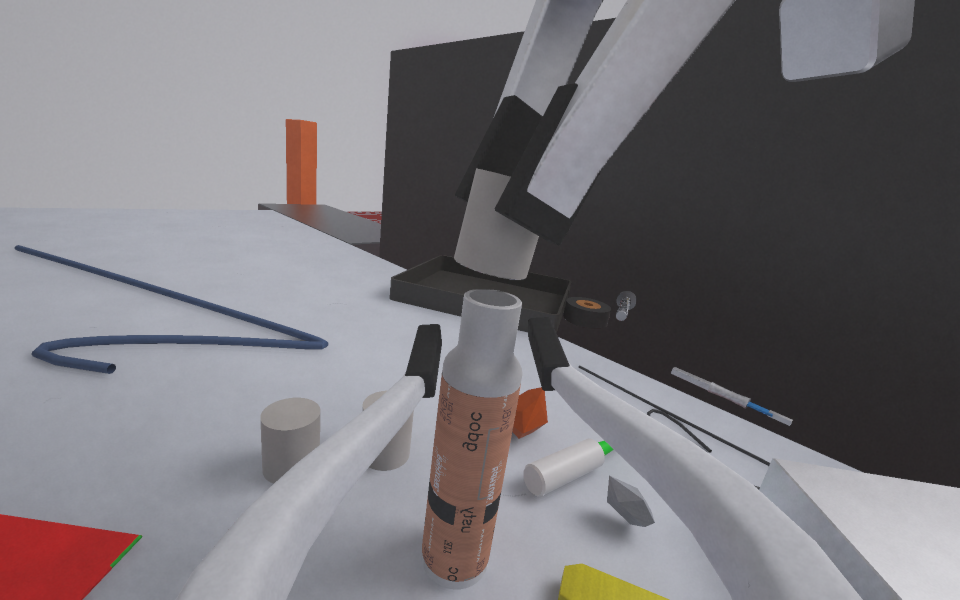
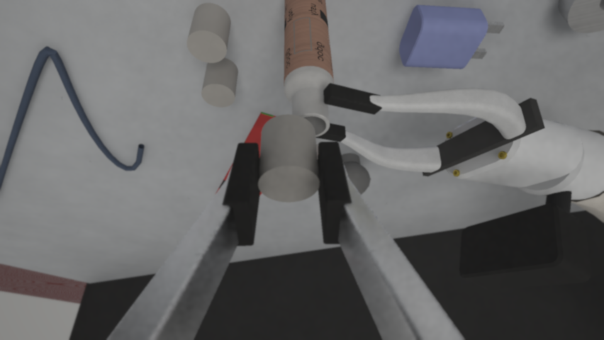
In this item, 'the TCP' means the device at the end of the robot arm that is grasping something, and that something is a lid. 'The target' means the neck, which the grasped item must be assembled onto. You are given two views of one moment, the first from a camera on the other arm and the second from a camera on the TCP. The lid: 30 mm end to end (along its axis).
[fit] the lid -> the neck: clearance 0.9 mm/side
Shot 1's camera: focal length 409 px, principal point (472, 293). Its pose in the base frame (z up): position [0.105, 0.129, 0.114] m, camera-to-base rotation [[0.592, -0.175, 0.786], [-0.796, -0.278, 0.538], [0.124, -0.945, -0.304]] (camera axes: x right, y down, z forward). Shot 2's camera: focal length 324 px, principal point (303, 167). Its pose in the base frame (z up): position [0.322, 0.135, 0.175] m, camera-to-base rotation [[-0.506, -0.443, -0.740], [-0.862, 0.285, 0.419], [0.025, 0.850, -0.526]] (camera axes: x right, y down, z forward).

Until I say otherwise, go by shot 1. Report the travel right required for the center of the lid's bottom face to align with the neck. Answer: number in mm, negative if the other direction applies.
+2.4
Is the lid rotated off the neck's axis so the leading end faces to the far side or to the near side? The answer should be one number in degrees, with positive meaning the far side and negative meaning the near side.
-3
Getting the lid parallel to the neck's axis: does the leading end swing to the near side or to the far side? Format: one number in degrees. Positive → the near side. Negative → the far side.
-3
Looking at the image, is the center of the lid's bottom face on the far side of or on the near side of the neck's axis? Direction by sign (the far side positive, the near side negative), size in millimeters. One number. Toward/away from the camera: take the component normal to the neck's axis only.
+11.1
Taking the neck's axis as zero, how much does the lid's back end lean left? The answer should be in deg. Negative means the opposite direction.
-7
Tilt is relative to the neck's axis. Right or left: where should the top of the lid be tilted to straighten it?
left
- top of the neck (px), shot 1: (493, 297)
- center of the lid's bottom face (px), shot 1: (490, 267)
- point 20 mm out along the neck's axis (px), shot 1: (502, 235)
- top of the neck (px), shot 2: (310, 126)
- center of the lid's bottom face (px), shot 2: (288, 134)
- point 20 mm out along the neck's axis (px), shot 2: (312, 160)
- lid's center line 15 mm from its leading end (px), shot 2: (288, 158)
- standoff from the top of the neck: 6.9 mm
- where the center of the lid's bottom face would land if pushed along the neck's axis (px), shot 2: (288, 122)
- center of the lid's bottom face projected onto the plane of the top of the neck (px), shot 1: (487, 286)
